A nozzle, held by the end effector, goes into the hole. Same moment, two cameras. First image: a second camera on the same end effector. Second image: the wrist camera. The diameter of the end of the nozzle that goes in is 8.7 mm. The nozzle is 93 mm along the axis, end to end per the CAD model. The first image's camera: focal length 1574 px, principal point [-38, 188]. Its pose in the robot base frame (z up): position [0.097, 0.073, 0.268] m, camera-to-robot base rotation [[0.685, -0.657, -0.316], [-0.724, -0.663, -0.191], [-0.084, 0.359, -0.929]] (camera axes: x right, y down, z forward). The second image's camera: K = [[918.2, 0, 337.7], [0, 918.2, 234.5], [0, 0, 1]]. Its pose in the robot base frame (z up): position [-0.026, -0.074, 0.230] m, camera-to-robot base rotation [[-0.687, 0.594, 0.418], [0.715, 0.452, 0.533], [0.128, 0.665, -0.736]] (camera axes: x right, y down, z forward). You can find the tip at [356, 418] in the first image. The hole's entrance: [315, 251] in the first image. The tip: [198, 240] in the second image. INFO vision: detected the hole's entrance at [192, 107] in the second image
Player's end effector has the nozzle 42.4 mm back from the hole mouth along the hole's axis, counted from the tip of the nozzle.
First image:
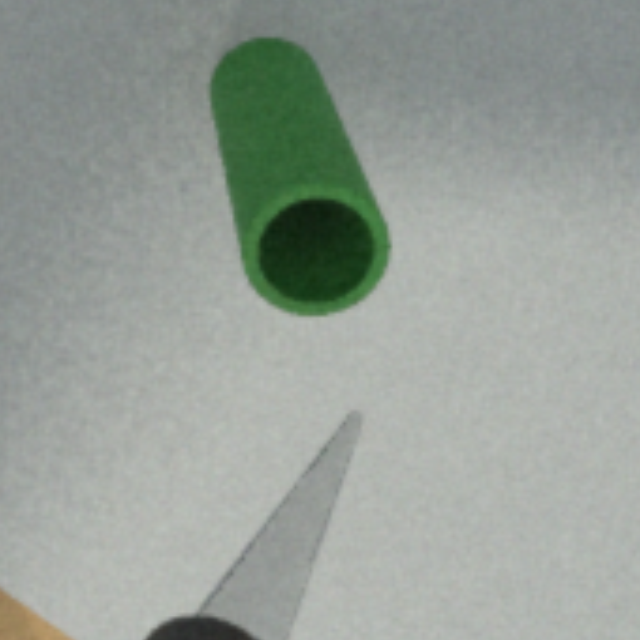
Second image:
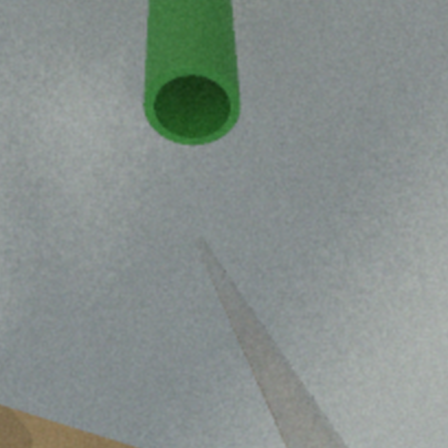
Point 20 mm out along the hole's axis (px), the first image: [336, 316]
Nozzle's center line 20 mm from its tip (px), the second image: [246, 324]
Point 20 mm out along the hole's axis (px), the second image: [193, 167]
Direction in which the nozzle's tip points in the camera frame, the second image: [-0.46, -0.65, 0.60]
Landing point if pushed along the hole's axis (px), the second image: [195, 100]
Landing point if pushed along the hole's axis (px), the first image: [309, 262]
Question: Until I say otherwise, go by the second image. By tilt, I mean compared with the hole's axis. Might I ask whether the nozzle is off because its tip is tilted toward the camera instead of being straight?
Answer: Yes
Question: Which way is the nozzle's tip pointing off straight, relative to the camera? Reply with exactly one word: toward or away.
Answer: toward
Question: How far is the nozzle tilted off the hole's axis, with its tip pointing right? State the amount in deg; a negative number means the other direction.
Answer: -20.5
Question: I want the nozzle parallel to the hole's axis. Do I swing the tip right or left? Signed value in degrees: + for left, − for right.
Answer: -20.5
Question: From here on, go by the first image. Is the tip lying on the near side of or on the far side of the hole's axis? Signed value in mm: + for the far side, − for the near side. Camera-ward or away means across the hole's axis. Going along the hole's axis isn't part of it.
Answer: 1
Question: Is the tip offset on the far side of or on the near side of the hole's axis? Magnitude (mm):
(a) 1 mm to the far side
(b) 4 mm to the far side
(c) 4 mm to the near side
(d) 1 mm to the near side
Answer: a
